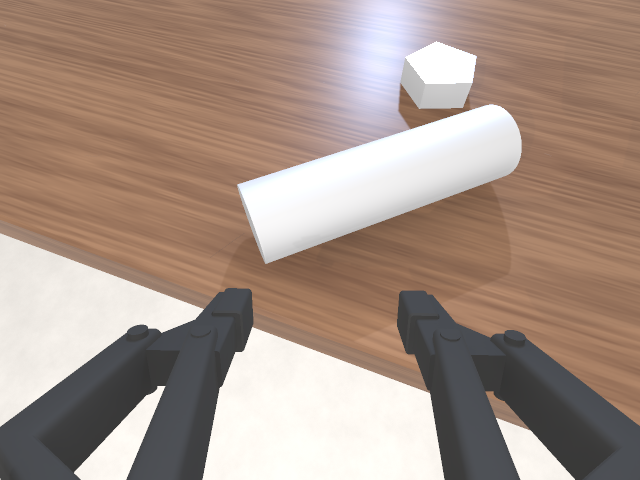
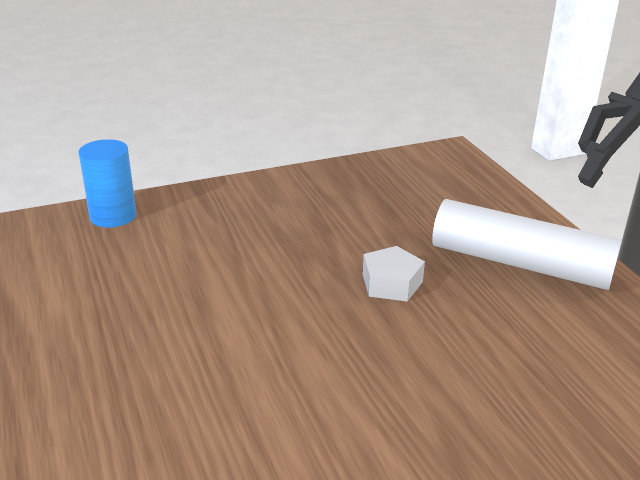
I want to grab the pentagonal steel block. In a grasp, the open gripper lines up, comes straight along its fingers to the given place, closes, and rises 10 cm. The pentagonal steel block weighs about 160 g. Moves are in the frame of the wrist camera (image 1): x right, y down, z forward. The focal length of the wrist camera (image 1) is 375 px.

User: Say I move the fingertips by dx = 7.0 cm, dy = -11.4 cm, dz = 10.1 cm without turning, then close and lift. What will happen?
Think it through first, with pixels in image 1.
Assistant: Open fingertips: (404, 79) and (482, 79)
Their height above the table: 1.4 cm
Way in: clear.
The fingers overlap it by 0.8 cm from their tips.
Width at the pads: 3.2 cm
Once gripped, the pads press on it about 25° from head-on.
Weight: about 160 g
Center of mass: (439, 76)
The pads can hold that.
Answer: It's held firmly, and lifts cleanly.
